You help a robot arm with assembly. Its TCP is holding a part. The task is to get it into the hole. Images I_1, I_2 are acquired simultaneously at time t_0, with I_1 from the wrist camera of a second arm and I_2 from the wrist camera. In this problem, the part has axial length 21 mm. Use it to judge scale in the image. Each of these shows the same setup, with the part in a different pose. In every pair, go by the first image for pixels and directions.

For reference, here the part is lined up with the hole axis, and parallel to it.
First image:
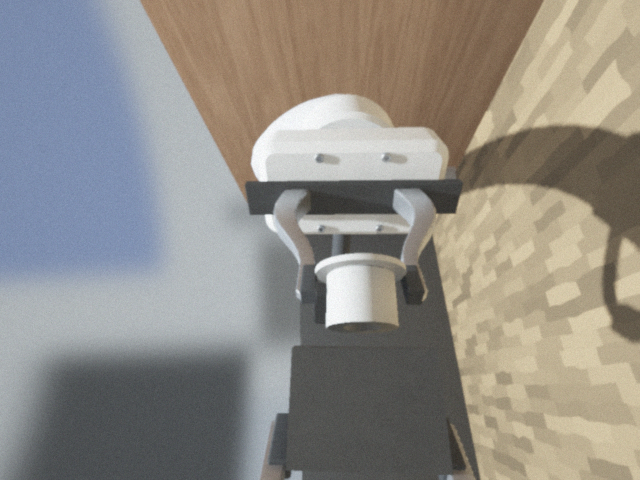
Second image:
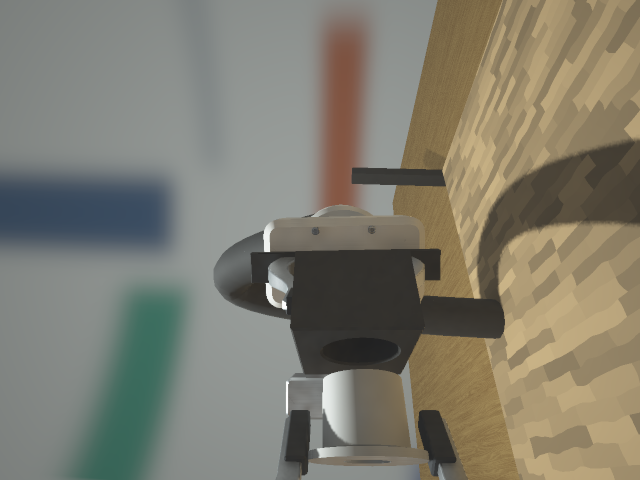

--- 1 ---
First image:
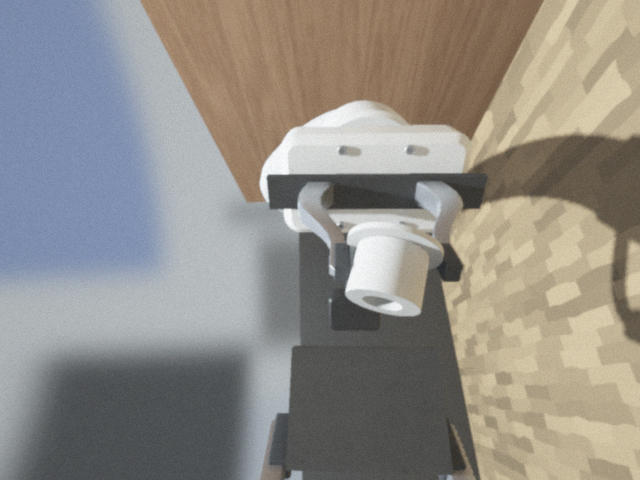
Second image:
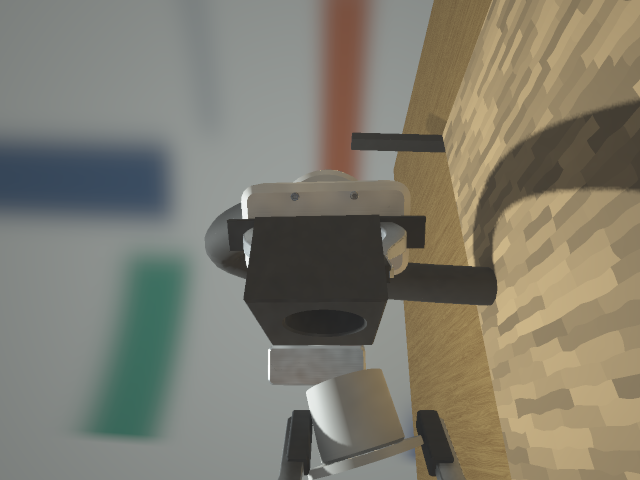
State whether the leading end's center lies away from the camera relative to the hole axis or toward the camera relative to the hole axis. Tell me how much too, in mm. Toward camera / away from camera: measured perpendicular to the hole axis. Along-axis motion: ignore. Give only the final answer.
toward, 8.5 mm
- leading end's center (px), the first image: (381, 303)
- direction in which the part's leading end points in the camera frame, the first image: [-0.28, 0.88, -0.39]
